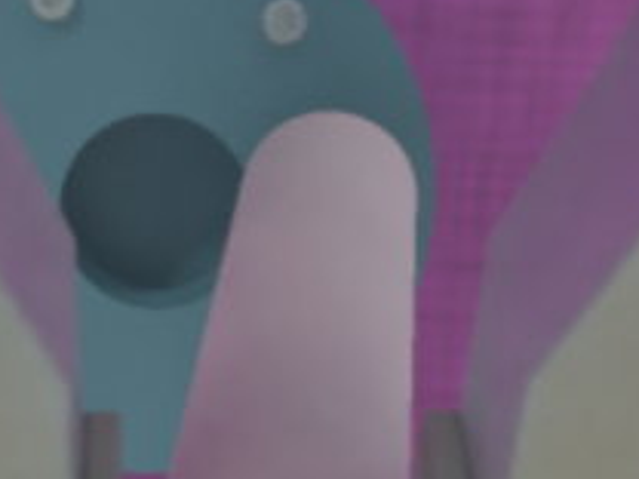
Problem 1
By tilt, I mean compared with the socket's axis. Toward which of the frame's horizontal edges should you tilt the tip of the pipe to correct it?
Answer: Toward the bottom edge

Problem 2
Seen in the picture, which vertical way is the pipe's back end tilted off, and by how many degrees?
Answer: Down, 15°

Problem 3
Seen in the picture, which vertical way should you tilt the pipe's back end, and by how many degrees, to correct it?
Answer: Up, 15°

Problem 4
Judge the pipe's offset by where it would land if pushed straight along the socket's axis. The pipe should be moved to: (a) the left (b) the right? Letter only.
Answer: a

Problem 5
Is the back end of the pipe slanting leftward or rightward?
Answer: It slants leftward.

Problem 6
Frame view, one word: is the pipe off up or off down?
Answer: up

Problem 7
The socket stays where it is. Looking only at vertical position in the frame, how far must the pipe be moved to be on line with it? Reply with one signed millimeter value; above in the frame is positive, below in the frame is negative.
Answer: -2.6 mm
